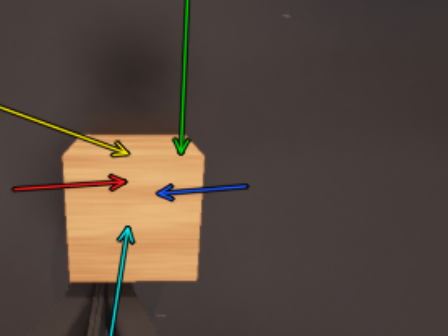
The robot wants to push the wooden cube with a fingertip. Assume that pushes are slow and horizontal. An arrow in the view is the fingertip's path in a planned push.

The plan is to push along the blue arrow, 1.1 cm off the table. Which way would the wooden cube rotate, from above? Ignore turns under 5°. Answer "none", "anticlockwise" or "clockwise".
none
